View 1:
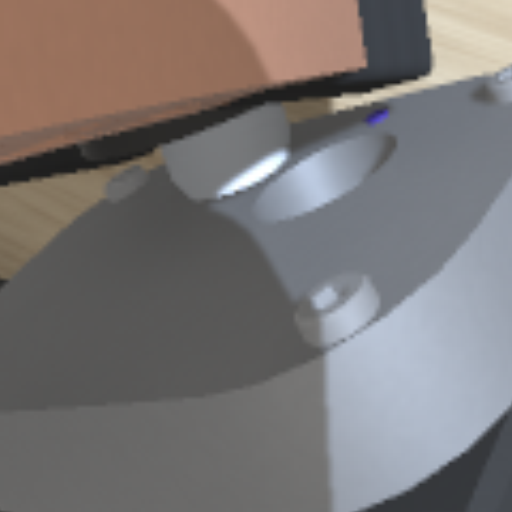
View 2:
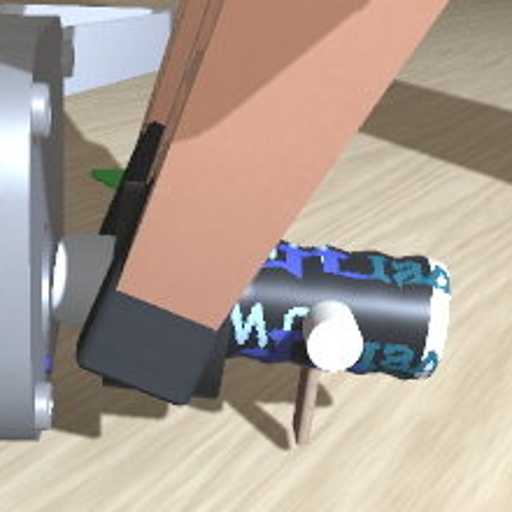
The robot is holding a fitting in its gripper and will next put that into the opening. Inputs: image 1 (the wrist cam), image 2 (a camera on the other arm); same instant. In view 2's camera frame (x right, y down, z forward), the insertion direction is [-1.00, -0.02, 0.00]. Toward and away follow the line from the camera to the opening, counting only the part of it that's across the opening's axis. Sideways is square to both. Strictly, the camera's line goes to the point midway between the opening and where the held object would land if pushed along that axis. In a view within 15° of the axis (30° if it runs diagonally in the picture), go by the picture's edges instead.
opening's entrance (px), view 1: [323, 175]
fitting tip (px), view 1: [238, 174]
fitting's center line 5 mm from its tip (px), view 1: [217, 114]
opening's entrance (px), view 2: [45, 282]
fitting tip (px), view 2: [57, 277]
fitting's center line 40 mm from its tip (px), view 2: [417, 318]
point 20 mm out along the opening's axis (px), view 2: [242, 285]
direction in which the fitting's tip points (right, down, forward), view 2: [-0.99, -0.11, 0.04]
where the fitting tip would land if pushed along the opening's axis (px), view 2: [52, 277]
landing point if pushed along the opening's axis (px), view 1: [241, 181]

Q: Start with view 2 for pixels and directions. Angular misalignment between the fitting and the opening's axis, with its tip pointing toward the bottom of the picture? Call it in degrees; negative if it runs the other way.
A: -5

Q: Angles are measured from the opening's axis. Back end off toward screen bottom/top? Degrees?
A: Toward screen bottom, 5°

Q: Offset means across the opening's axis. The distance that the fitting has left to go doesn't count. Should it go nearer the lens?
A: Yes

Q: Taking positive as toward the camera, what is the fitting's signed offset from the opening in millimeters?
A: -11.3 mm

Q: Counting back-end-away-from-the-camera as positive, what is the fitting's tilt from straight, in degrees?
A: -2 degrees

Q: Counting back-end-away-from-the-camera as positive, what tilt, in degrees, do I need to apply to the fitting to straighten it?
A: 2 degrees

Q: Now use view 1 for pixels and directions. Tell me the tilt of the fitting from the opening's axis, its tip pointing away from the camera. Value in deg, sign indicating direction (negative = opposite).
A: -1

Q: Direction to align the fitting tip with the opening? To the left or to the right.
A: right

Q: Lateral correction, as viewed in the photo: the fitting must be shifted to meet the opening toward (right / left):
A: Right
